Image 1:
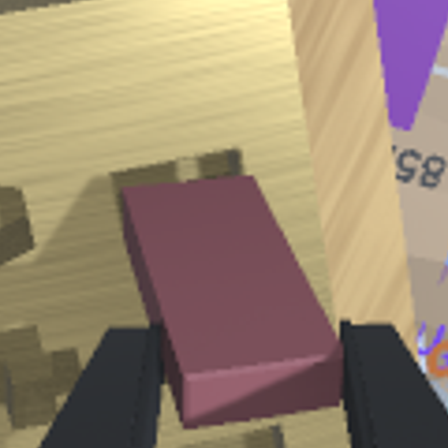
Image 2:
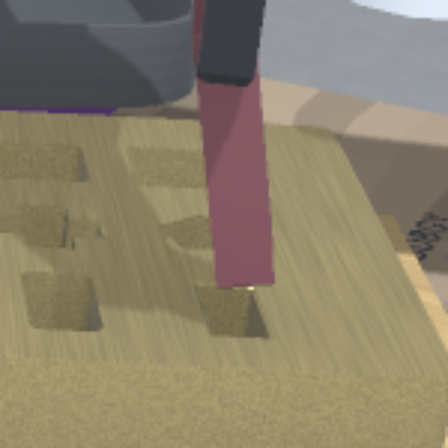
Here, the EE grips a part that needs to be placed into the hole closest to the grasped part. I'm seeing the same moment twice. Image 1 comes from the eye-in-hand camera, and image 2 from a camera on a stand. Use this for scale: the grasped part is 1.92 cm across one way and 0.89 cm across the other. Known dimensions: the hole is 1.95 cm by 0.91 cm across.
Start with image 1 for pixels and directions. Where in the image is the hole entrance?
[180, 190]

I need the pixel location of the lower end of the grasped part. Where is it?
[187, 204]

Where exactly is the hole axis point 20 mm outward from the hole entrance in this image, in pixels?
[200, 240]

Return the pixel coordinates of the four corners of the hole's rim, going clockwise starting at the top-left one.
[112, 175], [238, 150], [247, 204], [123, 229]

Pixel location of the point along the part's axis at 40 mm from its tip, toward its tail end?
[259, 380]

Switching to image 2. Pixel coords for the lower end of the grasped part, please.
[245, 259]

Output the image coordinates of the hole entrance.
[232, 309]

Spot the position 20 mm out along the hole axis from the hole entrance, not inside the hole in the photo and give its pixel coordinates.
[247, 193]

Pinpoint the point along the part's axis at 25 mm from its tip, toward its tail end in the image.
[232, 115]

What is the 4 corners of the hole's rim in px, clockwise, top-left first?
[195, 282], [251, 285], [270, 337], [212, 334]

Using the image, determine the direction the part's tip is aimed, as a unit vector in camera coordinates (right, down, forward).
[0.16, 0.88, 0.44]

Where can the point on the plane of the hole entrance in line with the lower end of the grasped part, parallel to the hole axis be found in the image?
[238, 309]

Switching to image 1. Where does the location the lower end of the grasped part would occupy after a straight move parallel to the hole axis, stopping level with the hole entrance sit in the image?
[179, 184]

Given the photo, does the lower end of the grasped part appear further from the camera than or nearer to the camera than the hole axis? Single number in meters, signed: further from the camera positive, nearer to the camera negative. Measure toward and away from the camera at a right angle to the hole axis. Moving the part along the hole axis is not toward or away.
-0.0010

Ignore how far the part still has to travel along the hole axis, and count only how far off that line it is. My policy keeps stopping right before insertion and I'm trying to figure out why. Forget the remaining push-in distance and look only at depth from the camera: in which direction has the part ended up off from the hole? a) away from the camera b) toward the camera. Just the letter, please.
b

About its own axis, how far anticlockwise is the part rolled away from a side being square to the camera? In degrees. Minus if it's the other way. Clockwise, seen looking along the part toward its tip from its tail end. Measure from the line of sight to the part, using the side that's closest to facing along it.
-18.4

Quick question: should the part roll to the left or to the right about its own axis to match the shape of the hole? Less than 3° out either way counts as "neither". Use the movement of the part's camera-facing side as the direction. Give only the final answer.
Left

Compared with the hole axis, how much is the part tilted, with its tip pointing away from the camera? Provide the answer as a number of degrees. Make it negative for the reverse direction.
-12.2

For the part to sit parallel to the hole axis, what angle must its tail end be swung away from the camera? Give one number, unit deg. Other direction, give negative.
-12.2

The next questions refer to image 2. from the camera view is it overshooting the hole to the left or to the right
to the right

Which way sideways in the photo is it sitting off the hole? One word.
right
